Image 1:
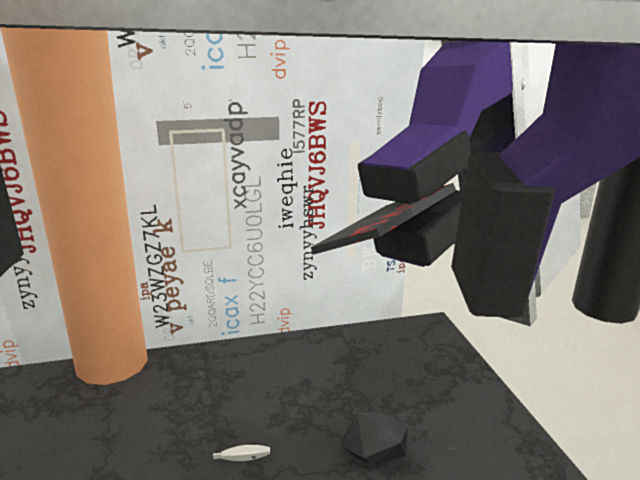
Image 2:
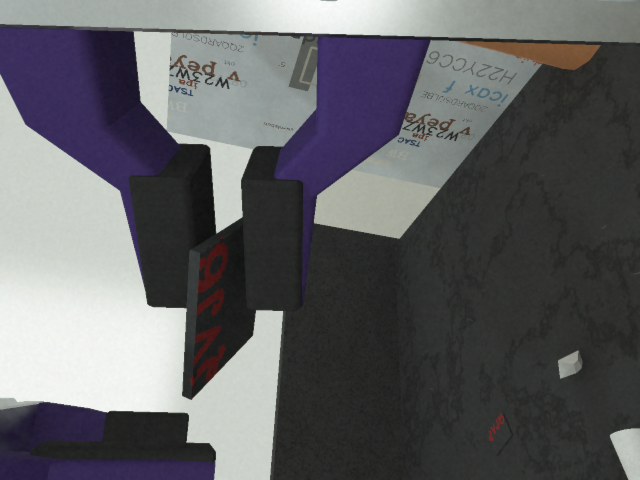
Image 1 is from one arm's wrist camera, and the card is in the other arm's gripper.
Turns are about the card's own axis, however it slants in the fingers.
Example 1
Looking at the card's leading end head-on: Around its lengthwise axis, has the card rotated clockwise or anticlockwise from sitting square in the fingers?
Anticlockwise
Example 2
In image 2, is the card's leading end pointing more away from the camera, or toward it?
Away
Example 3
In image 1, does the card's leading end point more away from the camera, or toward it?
Toward
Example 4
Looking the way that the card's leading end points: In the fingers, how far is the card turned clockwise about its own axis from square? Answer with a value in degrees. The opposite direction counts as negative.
22
